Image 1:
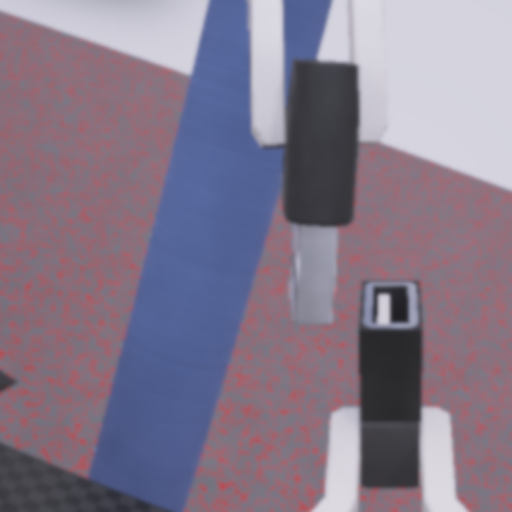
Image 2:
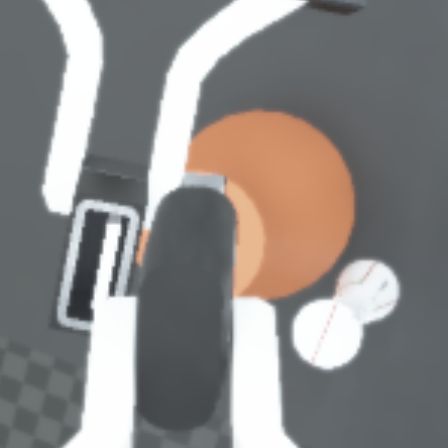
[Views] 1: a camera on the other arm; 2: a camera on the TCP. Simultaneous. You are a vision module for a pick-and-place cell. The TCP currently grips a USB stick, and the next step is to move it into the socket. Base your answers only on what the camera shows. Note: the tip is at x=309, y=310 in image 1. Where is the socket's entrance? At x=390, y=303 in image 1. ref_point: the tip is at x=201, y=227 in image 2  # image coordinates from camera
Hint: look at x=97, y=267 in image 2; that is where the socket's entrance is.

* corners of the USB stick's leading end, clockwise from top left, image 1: x=289, y=296, x=324, y=297, x=332, y=325, x=293, y=324
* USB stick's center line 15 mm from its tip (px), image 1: x=316, y=187
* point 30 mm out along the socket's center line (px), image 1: x=391, y=71
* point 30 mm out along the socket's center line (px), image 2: x=83, y=354
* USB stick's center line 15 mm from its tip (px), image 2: x=191, y=282
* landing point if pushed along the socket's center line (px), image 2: x=201, y=223
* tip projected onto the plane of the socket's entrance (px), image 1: x=310, y=326
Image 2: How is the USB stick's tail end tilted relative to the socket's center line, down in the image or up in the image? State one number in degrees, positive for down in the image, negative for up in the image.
+7.3
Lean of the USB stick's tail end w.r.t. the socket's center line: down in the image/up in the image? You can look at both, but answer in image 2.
down
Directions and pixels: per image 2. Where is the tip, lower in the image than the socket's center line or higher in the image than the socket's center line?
higher
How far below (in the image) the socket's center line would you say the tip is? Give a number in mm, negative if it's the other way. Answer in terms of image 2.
-4.8
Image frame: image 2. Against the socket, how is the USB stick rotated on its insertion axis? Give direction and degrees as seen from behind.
Anticlockwise 8.0°
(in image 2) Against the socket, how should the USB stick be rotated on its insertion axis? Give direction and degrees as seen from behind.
Clockwise 8.0°
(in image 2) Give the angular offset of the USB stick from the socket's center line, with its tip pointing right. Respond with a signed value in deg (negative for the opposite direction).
+5.5
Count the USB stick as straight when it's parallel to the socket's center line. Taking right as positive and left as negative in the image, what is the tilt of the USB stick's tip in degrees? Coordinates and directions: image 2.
5.5°
